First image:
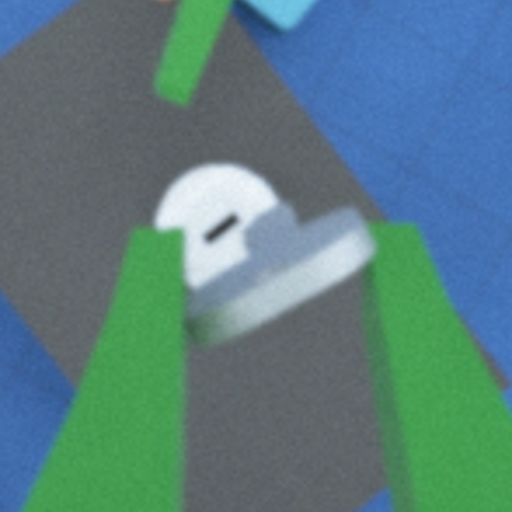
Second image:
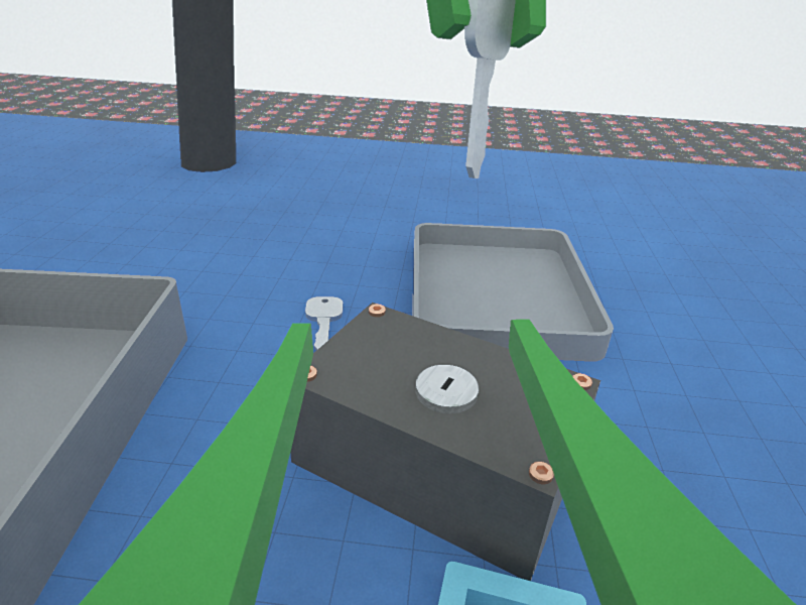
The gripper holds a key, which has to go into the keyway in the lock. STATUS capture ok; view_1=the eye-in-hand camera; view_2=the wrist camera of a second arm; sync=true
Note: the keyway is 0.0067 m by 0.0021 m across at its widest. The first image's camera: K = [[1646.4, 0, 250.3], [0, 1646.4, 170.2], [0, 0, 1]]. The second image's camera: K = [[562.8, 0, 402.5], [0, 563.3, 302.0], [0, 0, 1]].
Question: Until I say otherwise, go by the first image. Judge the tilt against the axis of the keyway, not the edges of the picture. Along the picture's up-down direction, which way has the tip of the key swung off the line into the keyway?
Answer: Upward
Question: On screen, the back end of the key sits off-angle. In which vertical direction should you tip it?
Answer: Up
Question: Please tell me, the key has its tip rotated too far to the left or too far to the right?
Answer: Too far to the right.
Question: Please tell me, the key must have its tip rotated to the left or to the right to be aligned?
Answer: To the left.
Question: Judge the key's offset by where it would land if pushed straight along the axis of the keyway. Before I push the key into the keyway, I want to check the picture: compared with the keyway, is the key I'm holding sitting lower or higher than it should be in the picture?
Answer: lower
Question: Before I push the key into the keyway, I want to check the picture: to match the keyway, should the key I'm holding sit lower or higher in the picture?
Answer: higher
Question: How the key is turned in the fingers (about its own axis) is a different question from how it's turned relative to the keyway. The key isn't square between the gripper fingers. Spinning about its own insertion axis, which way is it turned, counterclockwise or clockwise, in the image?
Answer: counterclockwise
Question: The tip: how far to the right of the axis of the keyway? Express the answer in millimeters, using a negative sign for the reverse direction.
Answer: -2.2
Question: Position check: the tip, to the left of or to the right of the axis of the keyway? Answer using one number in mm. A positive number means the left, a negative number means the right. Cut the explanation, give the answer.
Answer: +2.2
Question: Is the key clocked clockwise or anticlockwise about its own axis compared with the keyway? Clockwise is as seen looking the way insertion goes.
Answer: clockwise
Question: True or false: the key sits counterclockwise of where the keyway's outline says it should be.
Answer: False.
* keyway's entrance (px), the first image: (221, 228)
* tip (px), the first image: (266, 218)
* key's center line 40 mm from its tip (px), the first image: (277, 278)
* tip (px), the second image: (473, 177)
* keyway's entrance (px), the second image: (447, 383)
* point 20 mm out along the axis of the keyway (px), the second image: (452, 334)
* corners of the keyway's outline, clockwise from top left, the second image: (448, 377), (454, 379), (445, 390), (440, 388)
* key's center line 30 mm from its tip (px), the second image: (487, 53)
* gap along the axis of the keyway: 68.9 mm
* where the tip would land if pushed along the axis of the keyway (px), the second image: (450, 378)
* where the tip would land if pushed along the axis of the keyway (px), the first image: (207, 239)
